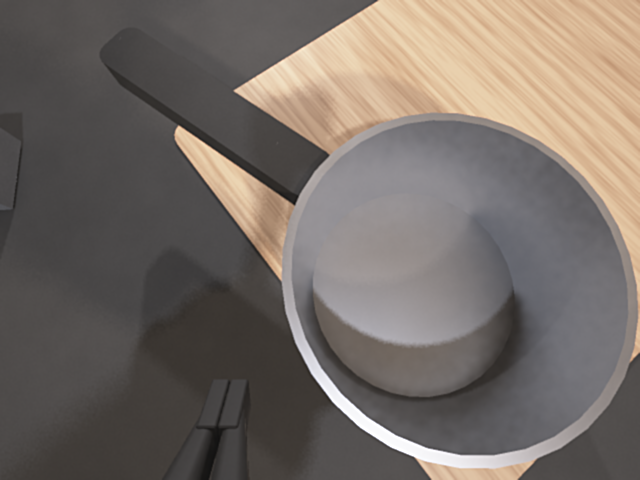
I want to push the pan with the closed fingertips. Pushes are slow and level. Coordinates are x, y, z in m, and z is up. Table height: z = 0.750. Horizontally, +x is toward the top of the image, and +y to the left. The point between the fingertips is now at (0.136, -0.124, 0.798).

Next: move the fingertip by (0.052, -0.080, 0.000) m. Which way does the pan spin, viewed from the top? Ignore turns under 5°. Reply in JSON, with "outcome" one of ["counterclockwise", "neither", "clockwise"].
{"outcome": "neither"}

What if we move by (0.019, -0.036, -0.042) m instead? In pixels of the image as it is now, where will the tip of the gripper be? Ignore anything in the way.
(326, 336)

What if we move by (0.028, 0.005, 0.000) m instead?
(224, 314)

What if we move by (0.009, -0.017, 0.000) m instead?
(279, 368)

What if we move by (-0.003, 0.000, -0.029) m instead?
(246, 390)

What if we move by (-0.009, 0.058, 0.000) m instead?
(61, 422)
